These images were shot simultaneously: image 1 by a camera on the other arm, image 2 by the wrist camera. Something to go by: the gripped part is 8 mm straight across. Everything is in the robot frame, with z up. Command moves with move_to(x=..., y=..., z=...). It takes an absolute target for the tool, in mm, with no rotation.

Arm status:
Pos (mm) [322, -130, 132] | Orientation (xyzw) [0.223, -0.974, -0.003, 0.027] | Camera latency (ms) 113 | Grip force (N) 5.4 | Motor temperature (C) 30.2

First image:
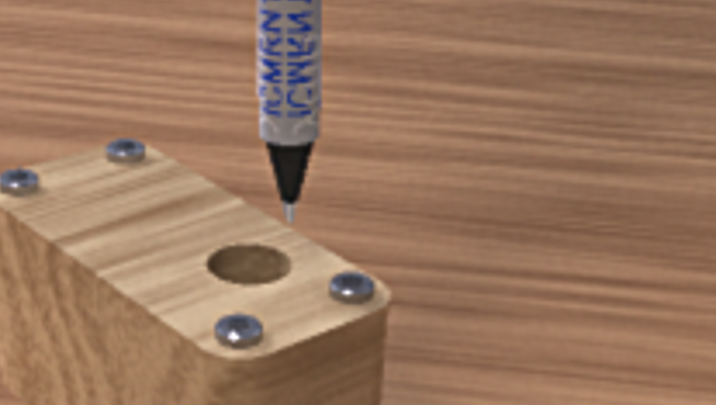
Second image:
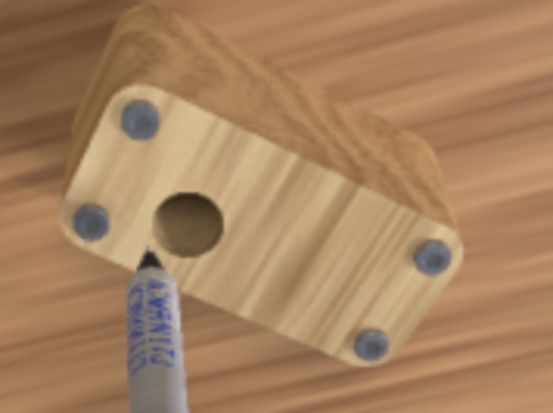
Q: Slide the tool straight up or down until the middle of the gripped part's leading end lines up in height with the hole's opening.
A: move_to(x=322, y=-130, z=124)
